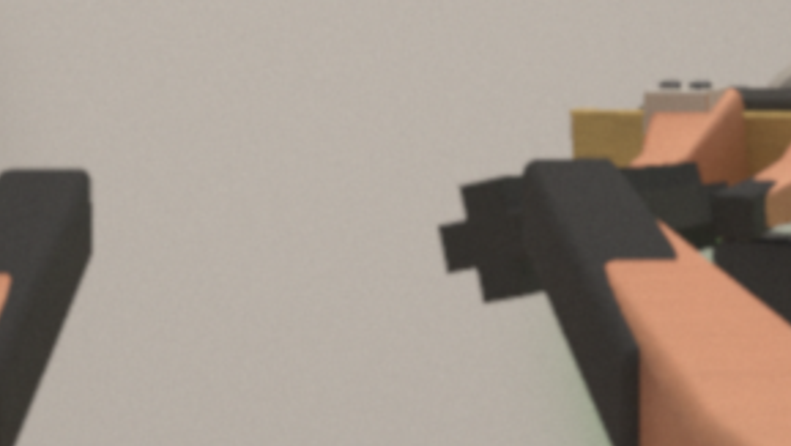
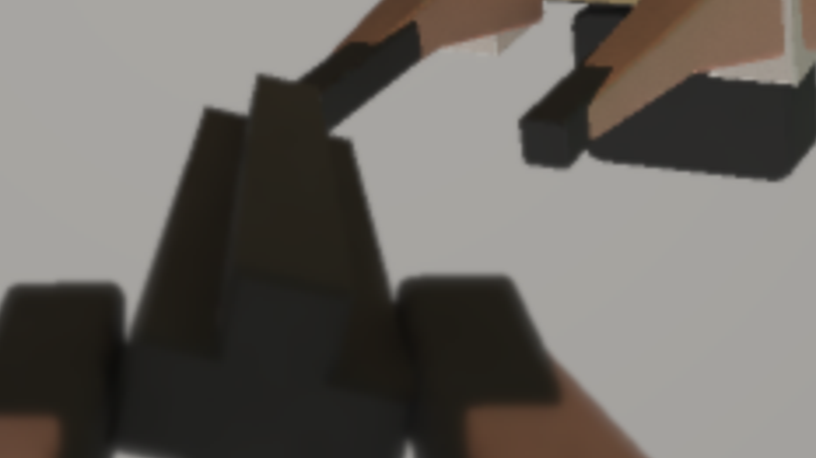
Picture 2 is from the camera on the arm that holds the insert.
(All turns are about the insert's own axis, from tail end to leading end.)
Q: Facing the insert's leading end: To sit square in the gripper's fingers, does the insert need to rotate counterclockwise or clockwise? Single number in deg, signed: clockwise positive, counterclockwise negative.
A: 14
